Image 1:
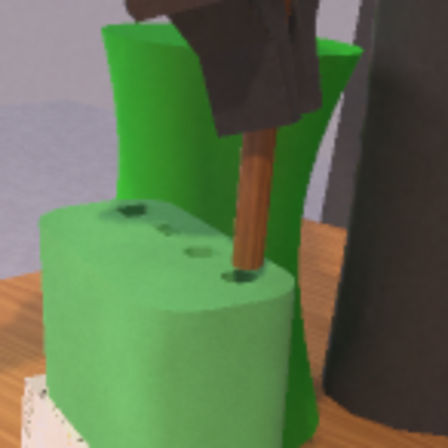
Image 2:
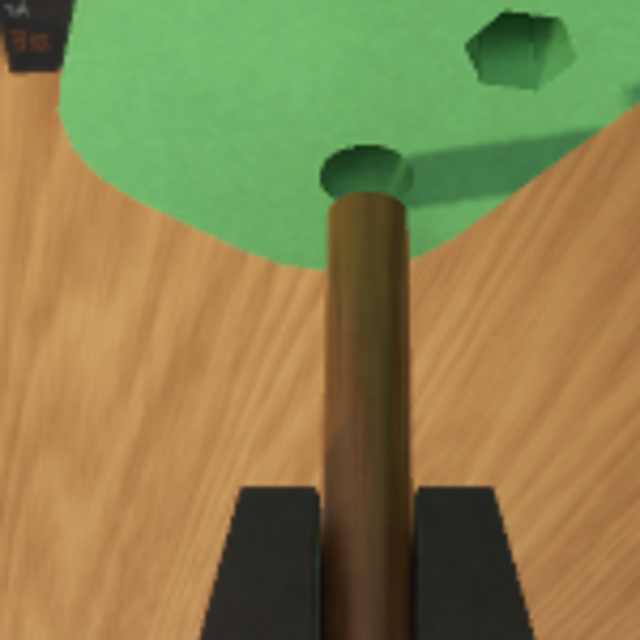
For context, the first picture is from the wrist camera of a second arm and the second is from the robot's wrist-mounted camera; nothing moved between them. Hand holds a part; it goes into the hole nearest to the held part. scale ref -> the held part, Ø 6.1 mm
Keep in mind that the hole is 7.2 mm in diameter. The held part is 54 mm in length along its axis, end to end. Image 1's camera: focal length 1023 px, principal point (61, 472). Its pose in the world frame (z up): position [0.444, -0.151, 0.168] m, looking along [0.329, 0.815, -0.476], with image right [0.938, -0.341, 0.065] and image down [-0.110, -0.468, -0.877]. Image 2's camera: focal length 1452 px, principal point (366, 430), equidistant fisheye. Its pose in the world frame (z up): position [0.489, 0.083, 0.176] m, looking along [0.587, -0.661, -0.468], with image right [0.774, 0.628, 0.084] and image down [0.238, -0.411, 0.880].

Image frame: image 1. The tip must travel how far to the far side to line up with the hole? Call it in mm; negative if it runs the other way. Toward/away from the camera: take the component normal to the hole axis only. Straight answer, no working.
0.5
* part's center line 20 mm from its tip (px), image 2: (367, 450)
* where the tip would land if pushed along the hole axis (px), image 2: (367, 189)
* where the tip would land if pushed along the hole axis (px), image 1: (246, 277)
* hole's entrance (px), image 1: (239, 276)

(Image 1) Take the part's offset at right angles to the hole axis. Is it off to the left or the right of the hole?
right

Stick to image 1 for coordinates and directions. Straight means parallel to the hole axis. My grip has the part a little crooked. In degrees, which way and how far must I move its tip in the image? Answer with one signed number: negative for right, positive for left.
-2°

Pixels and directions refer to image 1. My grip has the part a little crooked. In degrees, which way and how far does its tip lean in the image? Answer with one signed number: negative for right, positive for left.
2°
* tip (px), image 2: (367, 216)
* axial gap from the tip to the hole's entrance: 2.7 mm
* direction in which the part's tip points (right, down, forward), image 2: [0.00, -0.87, 0.49]
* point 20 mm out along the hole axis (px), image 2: (367, 399)
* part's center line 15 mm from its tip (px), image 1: (254, 188)
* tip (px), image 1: (247, 264)
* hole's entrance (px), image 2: (367, 177)
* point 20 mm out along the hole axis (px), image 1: (245, 174)

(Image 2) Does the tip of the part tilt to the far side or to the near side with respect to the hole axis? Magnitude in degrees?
2° to the near side
